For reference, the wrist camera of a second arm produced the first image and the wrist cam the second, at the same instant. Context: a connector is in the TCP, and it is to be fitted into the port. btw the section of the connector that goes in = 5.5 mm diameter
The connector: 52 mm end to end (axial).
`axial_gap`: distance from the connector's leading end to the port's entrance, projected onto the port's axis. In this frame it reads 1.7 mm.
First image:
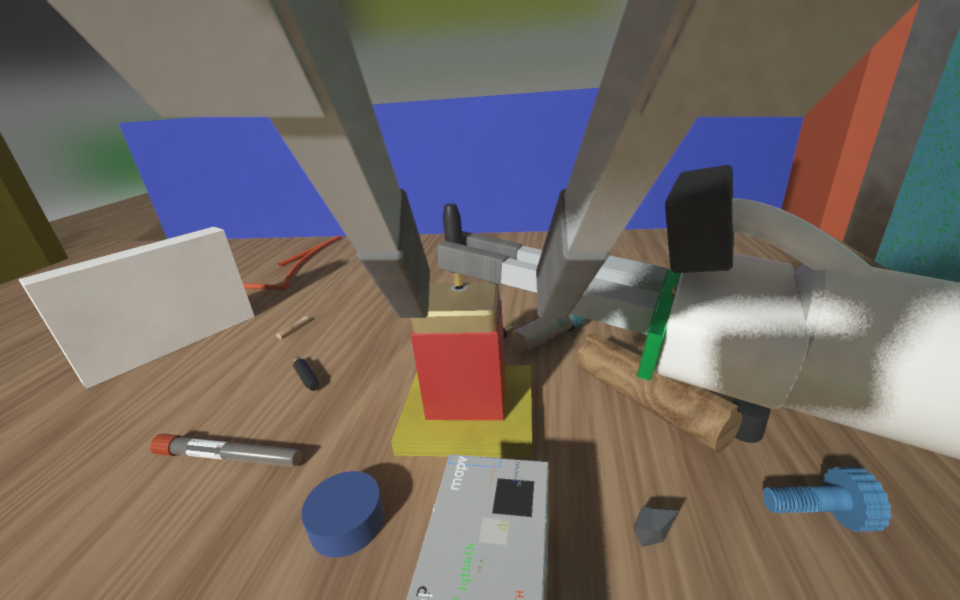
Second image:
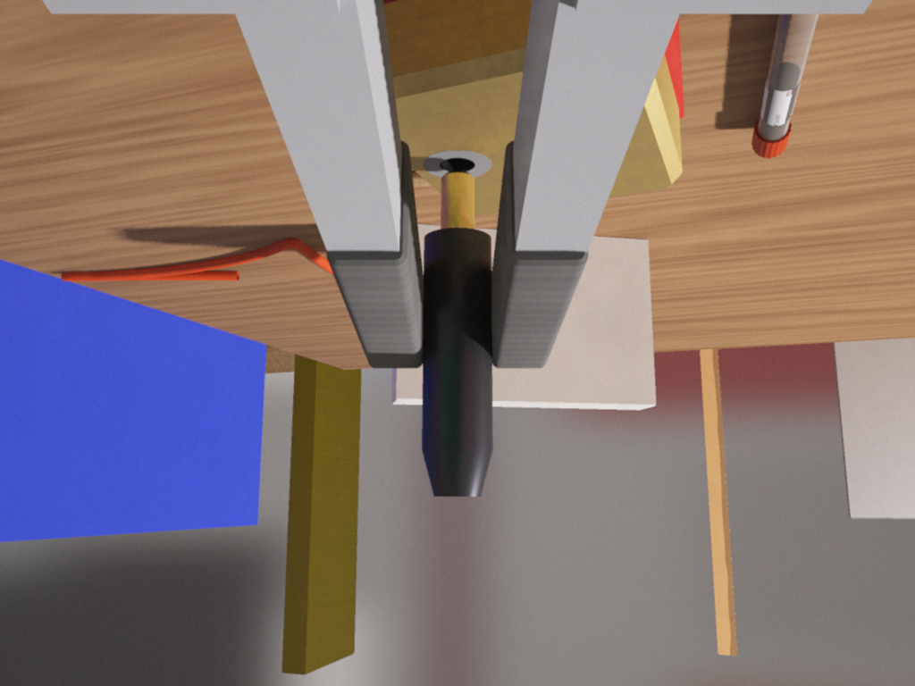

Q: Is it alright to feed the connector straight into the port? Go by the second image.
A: Yes. It's lined up and straight, so push it straight in.
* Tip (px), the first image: (458, 285)
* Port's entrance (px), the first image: (459, 287)
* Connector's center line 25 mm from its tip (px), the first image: (454, 248)
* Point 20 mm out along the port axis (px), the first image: (456, 258)
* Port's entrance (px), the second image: (457, 165)
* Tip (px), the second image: (457, 174)
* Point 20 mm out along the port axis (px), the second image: (457, 283)
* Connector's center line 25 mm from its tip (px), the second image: (457, 323)
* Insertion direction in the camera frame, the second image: [0.00, -0.98, 0.19]
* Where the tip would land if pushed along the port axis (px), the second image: (457, 165)
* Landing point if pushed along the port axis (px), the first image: (458, 287)
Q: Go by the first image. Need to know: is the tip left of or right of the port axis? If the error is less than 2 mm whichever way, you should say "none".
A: none
